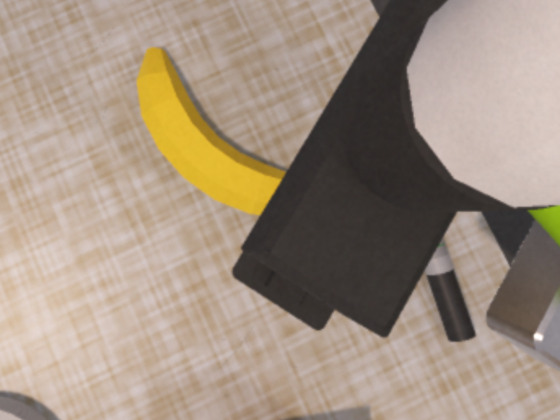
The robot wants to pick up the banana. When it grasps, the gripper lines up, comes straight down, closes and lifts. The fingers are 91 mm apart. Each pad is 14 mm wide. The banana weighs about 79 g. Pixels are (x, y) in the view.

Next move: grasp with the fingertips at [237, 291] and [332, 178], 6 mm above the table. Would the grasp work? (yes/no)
no
